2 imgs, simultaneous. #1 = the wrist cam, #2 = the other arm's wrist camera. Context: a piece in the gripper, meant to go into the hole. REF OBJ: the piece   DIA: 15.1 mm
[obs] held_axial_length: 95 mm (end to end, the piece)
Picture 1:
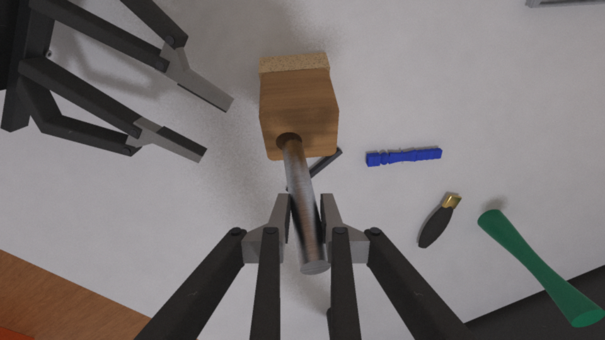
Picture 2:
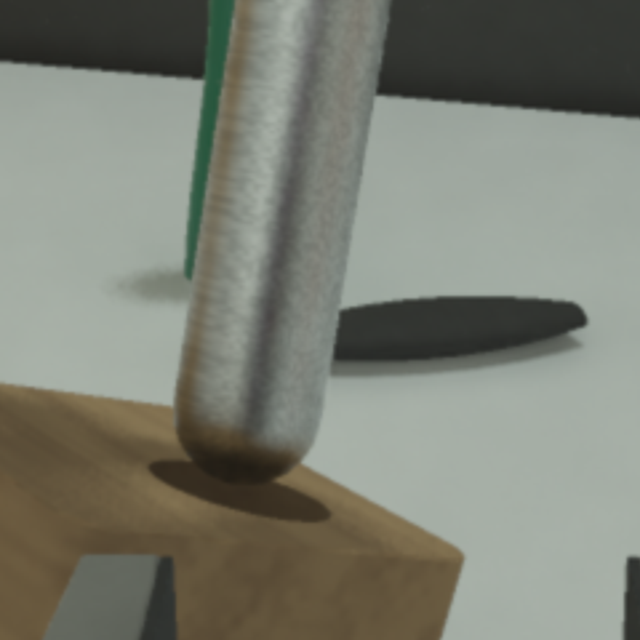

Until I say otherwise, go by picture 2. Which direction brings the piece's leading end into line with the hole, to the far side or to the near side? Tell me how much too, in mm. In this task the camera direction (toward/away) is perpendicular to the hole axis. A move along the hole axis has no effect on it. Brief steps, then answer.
Picture 2: tip at (235, 482), hole at (240, 490)
Picture 1: tip at (291, 142), hole at (288, 142)
Let g be the gap along the axis, d the offset away from picture 2's camera, and s the offset to the right in picture 2
s ≈ -0.7 mm
In picture 2 it looks 0.7 mm out along the axis: 0.98 g + 0.21 d = 0.7
In picture 1 it looks 1.9 mm across the axis (right is positive): 0.81 d - 0.58 s = 1.9
Solving: g = 0.3 mm, d = 1.8 mm
So: Near side, 1.8 mm

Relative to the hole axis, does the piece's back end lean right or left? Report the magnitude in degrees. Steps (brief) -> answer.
Tip at (235, 482)
30 mm back along its center line: (282, 190)
If it were straight, that would be at (314, 197)
The difference has a component of 32.4 px left
At about 10.05 px/mm, that's 32.4 / 10.05 = 3.2 mm
Its back end leans asin(3.2 / 30) = 6° that way, so its tip points right
So: Left, 6°

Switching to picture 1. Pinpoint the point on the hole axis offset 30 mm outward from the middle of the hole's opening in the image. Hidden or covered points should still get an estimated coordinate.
(291, 173)

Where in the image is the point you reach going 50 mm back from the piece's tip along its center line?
(301, 195)

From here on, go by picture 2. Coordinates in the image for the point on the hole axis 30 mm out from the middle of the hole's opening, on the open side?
(319, 203)

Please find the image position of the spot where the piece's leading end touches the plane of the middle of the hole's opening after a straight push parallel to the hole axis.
(235, 485)

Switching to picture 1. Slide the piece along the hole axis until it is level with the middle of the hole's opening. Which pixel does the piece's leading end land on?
(291, 142)

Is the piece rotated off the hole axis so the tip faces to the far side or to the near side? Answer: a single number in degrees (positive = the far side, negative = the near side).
5

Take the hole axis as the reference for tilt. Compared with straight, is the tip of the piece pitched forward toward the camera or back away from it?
The tip is pitched back away from the camera.

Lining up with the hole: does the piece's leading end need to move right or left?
Left

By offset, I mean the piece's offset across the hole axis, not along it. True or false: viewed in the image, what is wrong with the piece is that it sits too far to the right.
True

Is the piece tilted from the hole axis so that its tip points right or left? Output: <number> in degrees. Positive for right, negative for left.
-4
